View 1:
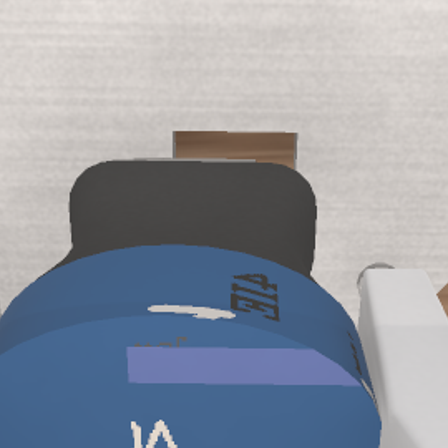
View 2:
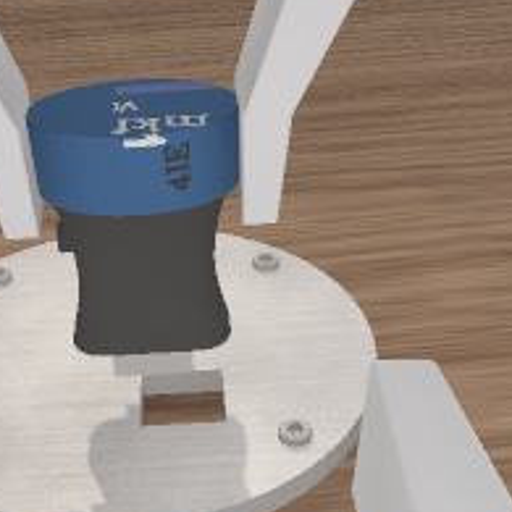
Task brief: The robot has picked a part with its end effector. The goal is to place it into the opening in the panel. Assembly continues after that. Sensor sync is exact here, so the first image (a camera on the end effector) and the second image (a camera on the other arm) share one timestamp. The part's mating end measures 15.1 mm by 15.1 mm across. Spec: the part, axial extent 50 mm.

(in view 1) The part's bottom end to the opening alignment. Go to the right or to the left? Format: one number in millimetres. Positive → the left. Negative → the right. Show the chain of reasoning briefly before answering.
Leading end at (195, 213), opening at (234, 191)
Gap along the axis ≈ 10.9 mm
Pushed straight in, it lands at (199, 184)
Its miss has a component of 35.8 px to the left
Scale that way ≈ 7.17 px/mm
Offset = 35.8 / 7.17 = 5.0 mm
So: -5.0
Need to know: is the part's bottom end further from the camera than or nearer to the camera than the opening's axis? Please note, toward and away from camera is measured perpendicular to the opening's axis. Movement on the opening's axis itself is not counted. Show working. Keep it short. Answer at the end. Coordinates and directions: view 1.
View 1: leading end at (195, 213), opening at (234, 191)
View 2: leading end at (154, 352), opening at (182, 396)
Let g be the gap along the axis, d the offset away from view 1's camera, and s the offset to the right in view 1
s ≈ -5.0 mm
In view 1 it looks 2.9 mm out along the axis: 0.35 g + 0.94 d + 0.05 s = 2.9
In view 2 it looks 9.1 mm out along the axis: 0.78 g - 0.63 d - 0.05 s = 9.1
Solving: g = 10.8 mm, d = -0.7 mm
So: nearer
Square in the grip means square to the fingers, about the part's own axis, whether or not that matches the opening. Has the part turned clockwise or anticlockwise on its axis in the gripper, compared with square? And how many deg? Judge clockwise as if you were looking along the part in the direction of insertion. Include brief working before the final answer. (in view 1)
Across its leading end, its midline runs from (140, 212) to (251, 213)
Square in the fingers, that would run from (140, 212) to (251, 213)
So it's rolled about 0°
So: 0°
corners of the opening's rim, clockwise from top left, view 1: (172, 130), (297, 132), (292, 247), (175, 246)
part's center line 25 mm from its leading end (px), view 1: (185, 301)
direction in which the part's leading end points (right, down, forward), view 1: [0.00, -0.49, 0.87]
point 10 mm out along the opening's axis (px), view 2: (179, 357)
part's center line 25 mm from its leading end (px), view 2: (144, 241)
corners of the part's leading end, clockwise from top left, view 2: (119, 333), (189, 329), (192, 372), (117, 376)
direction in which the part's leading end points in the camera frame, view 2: [0.05, 0.76, 0.65]
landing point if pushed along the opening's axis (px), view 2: (158, 395)
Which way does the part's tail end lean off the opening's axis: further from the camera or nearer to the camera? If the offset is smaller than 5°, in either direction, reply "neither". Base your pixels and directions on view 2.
neither
